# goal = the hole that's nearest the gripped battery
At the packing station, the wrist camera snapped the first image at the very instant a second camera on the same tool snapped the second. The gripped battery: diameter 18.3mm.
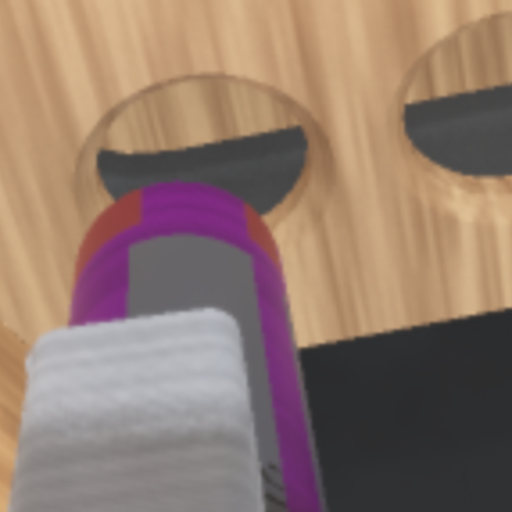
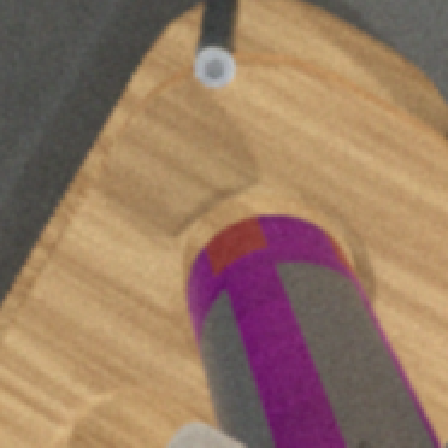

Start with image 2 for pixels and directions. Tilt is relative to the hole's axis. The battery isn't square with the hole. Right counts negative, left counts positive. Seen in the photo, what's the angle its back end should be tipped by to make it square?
11°

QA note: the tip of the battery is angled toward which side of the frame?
Left

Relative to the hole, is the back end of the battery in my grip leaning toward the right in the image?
Yes

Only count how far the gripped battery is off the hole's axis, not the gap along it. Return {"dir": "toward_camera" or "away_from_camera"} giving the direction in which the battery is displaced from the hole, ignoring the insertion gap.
{"dir": "toward_camera"}

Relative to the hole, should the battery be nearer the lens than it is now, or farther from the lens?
Farther

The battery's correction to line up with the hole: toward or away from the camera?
Away

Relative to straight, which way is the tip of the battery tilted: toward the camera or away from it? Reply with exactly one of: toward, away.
toward
